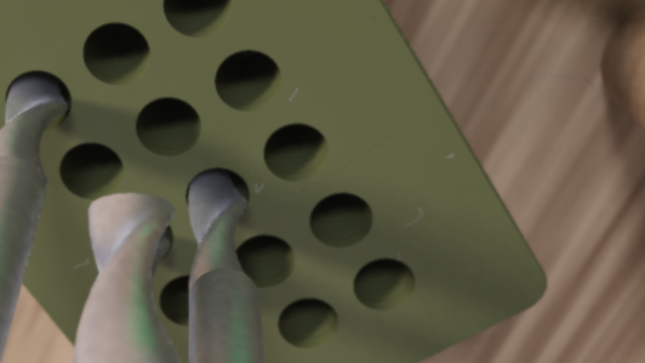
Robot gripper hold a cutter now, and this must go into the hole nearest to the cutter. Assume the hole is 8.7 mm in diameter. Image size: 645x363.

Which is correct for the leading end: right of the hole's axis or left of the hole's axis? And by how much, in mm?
right, 3.9 mm
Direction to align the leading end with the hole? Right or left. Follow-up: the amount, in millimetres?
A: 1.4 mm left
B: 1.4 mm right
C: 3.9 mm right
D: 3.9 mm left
D
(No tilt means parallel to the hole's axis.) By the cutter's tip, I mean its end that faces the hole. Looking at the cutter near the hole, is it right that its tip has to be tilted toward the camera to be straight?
No
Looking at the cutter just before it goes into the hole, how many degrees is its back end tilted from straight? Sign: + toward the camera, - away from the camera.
-3°
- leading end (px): (131, 209)
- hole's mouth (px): (116, 54)
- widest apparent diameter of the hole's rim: 68 px
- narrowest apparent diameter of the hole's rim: 62 px
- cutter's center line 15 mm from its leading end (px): (128, 318)
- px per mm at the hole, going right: 7.8
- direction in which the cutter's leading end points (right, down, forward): [-0.02, -0.41, 0.91]
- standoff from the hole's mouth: 38.0 mm
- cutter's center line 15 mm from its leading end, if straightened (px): (122, 310)
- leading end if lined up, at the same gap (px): (89, 208)
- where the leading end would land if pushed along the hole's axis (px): (147, 54)
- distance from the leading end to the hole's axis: 3.9 mm
